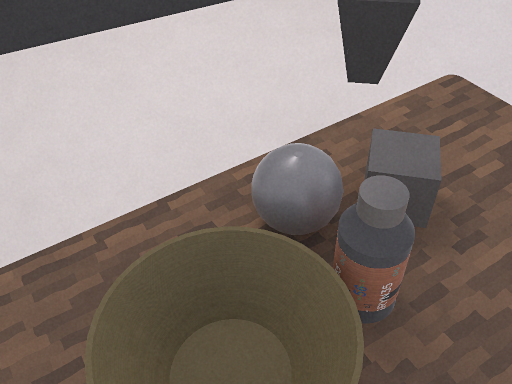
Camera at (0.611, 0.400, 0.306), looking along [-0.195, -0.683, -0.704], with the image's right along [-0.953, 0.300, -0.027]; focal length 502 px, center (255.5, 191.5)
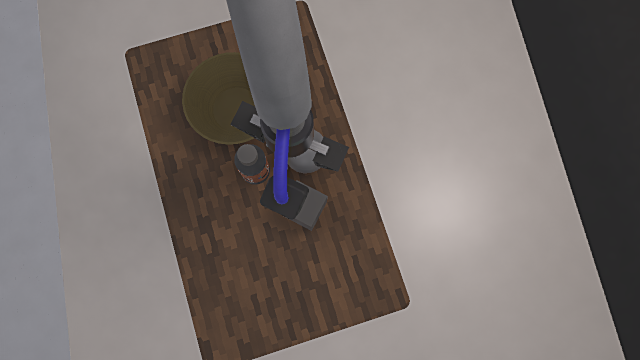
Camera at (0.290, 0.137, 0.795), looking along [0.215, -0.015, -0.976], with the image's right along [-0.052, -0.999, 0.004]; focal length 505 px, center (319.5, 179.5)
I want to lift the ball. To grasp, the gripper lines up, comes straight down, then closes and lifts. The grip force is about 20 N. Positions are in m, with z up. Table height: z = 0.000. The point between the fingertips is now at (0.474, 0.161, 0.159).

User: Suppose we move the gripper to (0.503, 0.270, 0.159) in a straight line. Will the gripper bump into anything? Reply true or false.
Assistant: false
